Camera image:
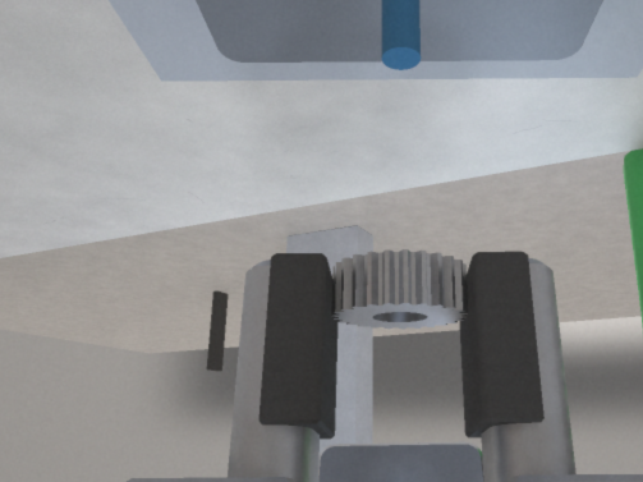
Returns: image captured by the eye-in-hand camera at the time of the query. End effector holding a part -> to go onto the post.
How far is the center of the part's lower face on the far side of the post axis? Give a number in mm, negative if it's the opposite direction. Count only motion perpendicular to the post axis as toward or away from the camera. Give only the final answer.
-0.2
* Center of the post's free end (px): (401, 58)
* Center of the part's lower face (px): (399, 268)
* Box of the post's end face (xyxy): [381, 47, 420, 69]
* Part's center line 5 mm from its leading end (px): (399, 297)
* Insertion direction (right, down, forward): [-0.01, -0.95, 0.31]
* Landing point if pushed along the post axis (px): (397, 58)
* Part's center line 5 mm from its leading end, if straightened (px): (400, 297)
